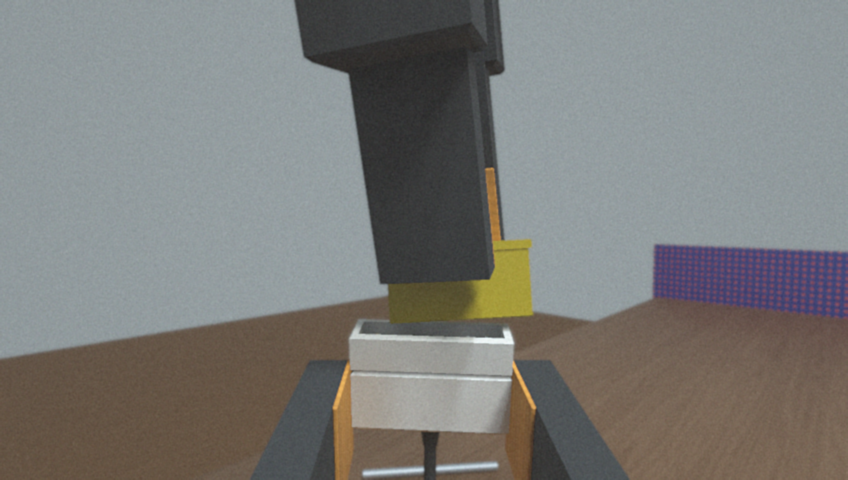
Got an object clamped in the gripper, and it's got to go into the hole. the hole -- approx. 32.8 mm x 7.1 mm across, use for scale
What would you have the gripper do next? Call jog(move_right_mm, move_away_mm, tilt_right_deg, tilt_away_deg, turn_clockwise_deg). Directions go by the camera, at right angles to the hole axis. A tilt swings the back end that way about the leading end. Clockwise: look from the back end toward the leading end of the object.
jog(-6.6, -2.3, 5, -14, 1)
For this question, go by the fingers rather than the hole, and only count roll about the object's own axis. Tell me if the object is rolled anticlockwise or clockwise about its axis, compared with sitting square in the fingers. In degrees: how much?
14 degrees anticlockwise
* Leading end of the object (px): [460, 318]
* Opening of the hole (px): [431, 329]
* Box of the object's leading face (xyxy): [389, 312, 533, 324]
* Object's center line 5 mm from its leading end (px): [459, 296]
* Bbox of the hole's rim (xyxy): [358, 321, 505, 338]
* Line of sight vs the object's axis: 81 degrees
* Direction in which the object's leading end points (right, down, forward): [0.06, 1.00, -0.02]
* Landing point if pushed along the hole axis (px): [460, 326]
